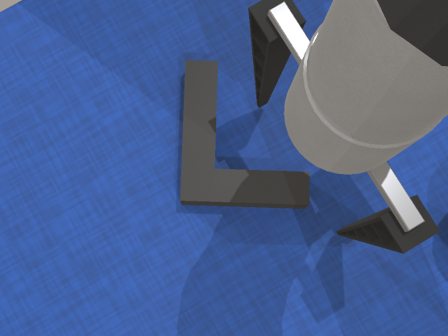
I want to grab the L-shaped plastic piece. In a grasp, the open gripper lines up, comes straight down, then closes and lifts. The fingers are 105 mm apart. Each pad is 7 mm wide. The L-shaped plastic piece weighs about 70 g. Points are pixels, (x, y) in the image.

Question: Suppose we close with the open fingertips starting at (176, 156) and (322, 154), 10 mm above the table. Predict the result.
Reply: It's held firmly, and lifts cleanly.
